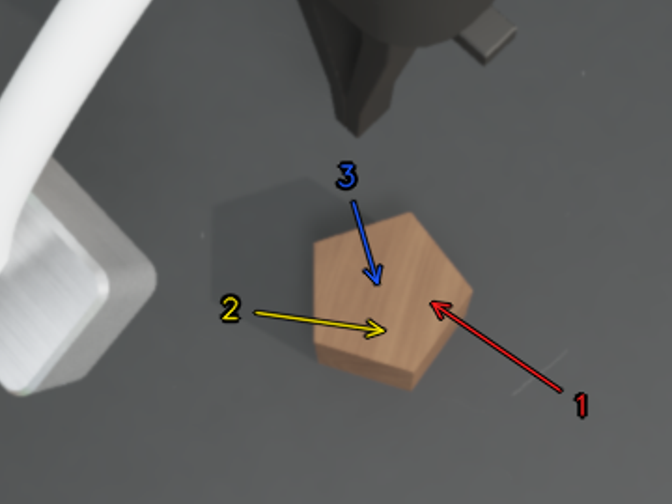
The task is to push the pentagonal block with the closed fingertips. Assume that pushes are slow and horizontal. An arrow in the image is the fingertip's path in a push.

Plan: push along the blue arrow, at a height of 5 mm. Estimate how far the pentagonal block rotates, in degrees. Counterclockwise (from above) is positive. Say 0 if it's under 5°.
0
